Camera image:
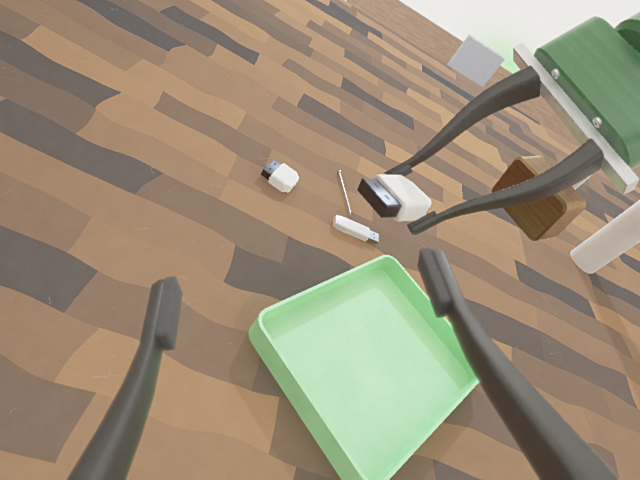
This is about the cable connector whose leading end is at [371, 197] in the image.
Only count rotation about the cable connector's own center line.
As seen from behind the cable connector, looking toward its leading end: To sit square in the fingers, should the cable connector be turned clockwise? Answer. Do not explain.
no

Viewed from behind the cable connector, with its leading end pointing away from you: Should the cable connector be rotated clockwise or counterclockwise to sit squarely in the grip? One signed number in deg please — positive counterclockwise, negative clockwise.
16
